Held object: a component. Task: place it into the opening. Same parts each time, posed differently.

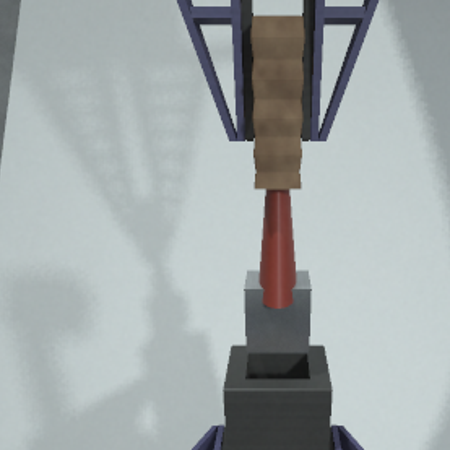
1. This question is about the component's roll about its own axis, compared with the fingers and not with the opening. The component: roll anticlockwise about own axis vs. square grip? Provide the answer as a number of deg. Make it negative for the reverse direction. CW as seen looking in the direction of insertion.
0
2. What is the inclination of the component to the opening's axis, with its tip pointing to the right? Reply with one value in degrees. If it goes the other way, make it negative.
0
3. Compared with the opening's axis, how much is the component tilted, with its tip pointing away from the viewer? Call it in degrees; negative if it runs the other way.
0
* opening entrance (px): x=277, y=365

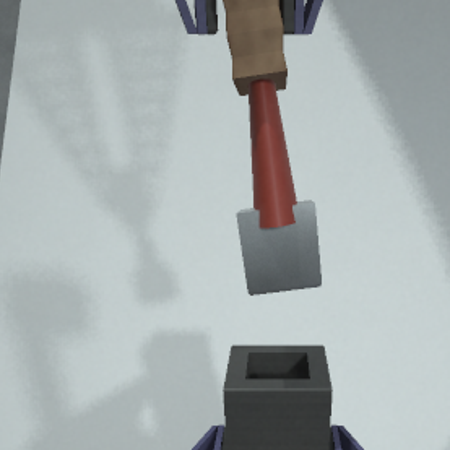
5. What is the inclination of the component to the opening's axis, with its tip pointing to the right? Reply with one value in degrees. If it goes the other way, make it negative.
7
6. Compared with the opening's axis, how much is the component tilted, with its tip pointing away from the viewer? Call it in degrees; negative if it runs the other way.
-7
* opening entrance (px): x=277, y=365

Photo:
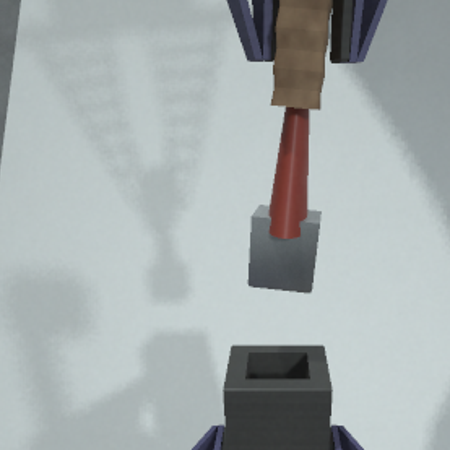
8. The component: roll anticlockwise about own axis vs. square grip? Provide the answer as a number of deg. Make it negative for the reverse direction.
-23
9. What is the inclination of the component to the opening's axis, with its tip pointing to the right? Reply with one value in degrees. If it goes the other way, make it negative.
-5
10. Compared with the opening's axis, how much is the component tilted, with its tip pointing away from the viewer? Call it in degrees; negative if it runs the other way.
0
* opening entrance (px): x=277, y=365

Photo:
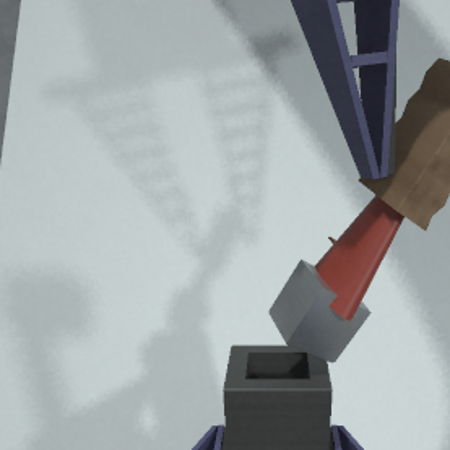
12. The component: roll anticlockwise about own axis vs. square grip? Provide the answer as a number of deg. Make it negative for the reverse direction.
-5
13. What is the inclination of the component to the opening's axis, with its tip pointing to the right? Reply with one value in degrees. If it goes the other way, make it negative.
-32
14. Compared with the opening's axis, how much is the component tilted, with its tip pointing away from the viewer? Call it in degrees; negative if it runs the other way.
-1
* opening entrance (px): x=277, y=365
